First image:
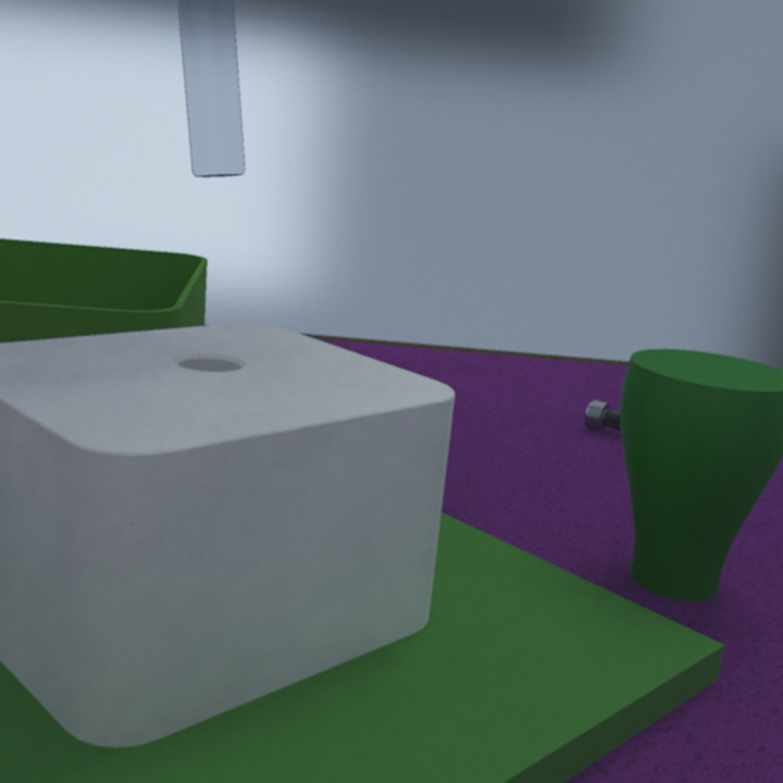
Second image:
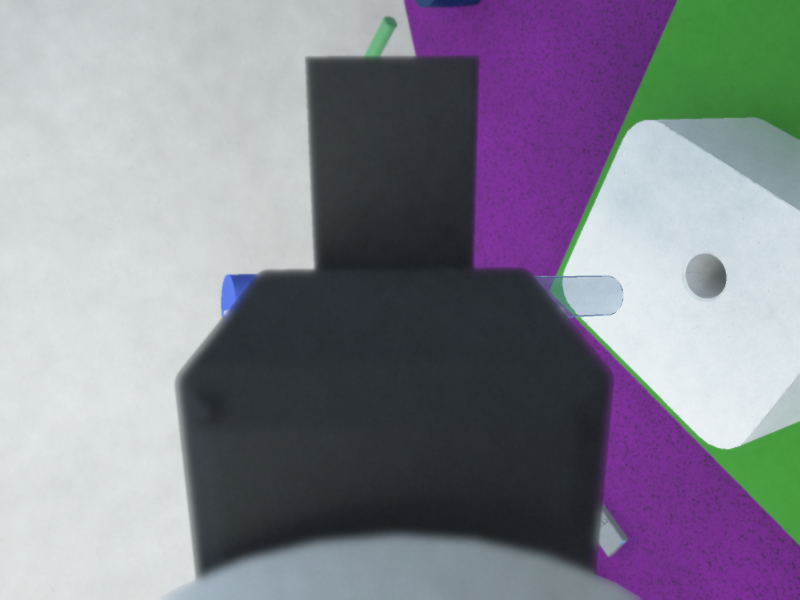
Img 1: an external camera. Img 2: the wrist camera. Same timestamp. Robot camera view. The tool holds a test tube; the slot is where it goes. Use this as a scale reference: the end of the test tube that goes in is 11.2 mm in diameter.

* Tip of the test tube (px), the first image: (219, 175)
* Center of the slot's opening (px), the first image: (210, 362)
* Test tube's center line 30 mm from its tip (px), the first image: (207, 24)
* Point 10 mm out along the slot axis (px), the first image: (212, 318)
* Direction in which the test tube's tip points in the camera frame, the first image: [0.03, 0.96, 0.28]
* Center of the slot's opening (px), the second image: (703, 276)
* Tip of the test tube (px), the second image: (609, 295)
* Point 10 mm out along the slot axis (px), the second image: (682, 280)
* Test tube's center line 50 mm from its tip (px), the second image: (458, 299)
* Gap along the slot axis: 40.8 mm
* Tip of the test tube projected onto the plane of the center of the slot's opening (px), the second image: (703, 276)
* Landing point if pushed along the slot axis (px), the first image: (210, 362)
